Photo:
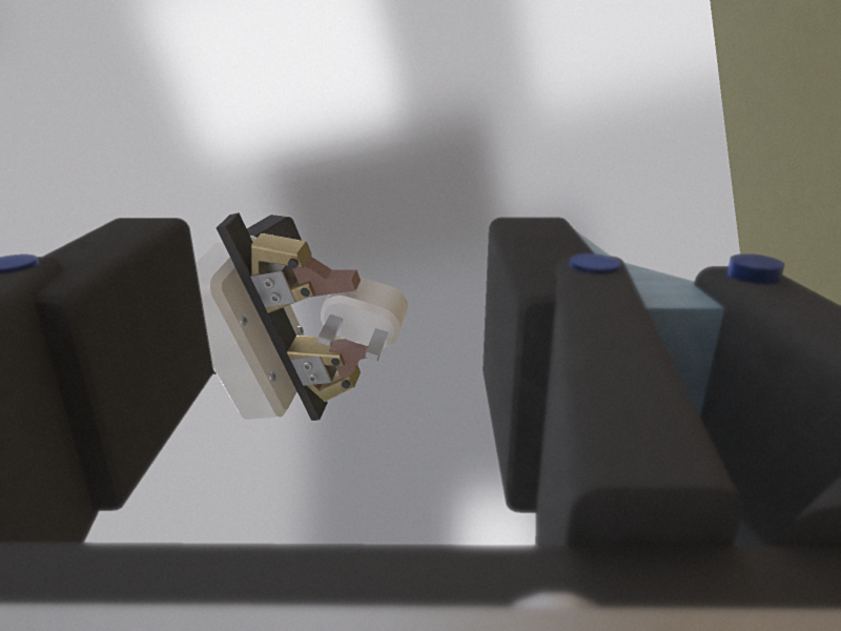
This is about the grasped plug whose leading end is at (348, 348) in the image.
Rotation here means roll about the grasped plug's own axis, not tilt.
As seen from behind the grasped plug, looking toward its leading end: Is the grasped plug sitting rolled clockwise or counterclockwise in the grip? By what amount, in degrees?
30° counterclockwise
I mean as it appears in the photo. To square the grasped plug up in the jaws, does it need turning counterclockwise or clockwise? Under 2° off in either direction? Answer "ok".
counterclockwise
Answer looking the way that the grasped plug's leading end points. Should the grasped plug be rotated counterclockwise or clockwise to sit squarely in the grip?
clockwise
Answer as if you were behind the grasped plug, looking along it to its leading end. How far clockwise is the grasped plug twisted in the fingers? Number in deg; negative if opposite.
-30
